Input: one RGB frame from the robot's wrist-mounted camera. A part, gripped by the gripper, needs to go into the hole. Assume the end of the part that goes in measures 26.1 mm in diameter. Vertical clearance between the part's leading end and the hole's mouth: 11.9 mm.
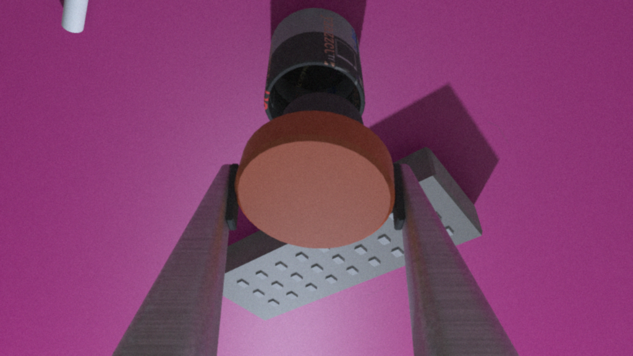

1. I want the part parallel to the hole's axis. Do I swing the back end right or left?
right
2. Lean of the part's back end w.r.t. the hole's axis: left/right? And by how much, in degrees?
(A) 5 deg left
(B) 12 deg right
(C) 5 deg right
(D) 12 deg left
A
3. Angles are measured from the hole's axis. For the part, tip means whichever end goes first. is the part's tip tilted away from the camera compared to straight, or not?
yes
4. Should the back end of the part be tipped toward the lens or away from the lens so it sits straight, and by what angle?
Away from the lens, 2°
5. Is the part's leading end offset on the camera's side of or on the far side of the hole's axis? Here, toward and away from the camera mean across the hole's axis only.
camera's side
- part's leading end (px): (321,127)
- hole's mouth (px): (314,105)
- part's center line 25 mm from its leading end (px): (314,193)
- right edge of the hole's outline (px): (360,104)
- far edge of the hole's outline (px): (315,140)
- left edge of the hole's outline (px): (268,105)
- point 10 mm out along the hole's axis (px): (314,127)
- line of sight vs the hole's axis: 37 deg
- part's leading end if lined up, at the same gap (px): (314,132)
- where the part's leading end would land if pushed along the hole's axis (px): (321,101)
